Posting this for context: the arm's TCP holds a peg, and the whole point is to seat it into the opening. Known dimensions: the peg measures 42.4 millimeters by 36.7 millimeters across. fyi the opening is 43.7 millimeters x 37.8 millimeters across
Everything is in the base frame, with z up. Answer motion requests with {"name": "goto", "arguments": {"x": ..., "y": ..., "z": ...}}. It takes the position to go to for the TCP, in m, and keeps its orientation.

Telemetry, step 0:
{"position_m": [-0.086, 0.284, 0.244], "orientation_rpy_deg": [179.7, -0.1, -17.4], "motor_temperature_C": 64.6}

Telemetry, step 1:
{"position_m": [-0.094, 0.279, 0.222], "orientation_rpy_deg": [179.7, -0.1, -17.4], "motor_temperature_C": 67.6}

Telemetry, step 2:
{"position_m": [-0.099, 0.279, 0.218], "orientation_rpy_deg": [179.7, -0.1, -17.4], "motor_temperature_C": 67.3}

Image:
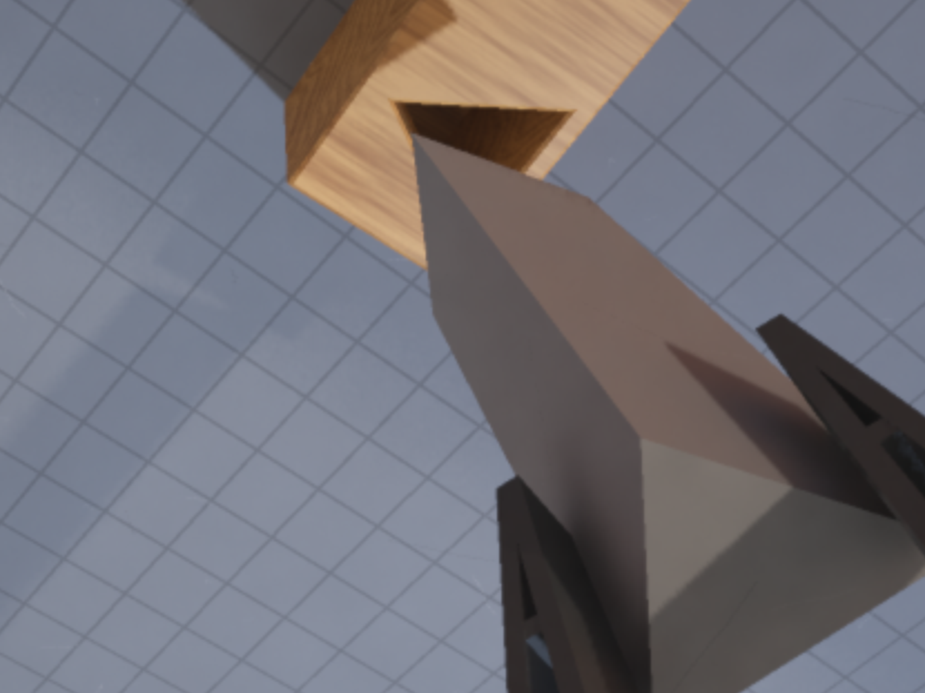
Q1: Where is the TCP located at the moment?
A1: [-0.099, 0.279, 0.218]
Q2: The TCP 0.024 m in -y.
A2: {"name": "goto", "arguments": {"x": -0.099, "y": 0.255, "z": 0.218}}
